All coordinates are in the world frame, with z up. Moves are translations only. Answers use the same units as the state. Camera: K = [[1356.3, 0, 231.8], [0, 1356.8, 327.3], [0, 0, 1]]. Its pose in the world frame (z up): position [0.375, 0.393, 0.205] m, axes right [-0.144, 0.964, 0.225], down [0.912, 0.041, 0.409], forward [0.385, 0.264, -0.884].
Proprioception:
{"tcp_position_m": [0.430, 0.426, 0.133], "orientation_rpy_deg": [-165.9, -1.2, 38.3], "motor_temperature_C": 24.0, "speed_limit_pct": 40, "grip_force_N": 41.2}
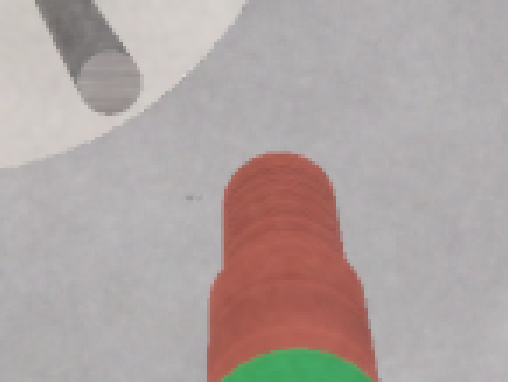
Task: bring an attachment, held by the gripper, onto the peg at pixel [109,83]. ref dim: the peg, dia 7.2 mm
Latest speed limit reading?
40%

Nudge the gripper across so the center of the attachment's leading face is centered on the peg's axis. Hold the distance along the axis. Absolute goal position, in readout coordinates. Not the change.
[0.418, 0.405, 0.133]
